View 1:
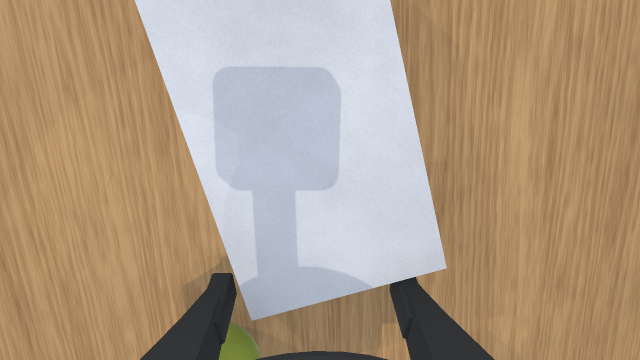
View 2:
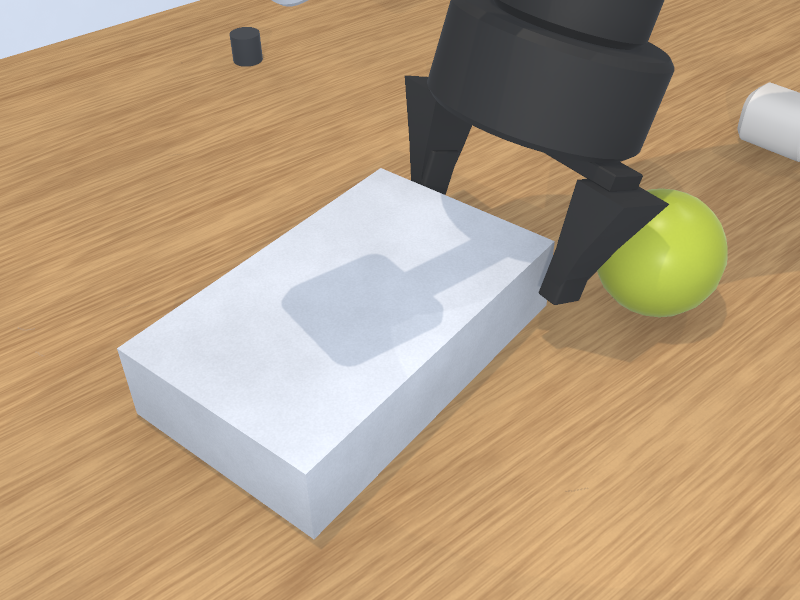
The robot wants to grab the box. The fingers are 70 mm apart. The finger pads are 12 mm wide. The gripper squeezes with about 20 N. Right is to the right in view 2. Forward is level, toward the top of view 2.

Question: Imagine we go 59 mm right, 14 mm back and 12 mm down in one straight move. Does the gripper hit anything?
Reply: Yes
